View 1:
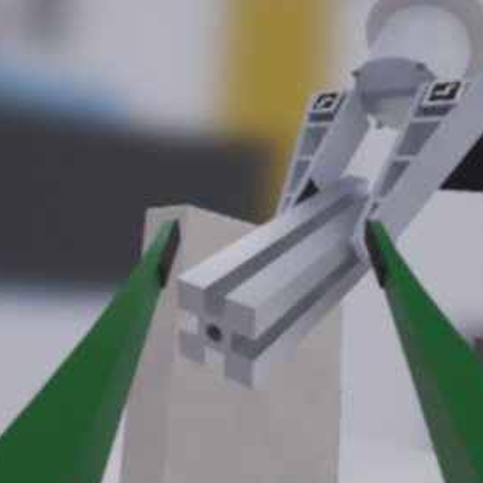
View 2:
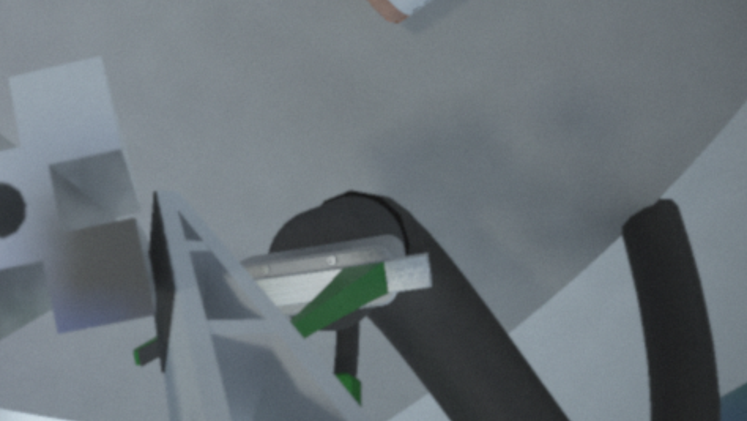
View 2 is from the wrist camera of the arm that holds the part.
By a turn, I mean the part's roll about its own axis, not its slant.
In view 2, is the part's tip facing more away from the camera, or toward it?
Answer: Away

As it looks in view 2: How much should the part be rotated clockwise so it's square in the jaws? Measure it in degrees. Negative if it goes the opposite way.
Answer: 13

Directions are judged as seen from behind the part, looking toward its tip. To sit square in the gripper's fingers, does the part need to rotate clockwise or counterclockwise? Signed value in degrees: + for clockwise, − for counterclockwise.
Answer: 13

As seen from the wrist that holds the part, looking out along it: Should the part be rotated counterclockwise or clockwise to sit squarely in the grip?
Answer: Clockwise
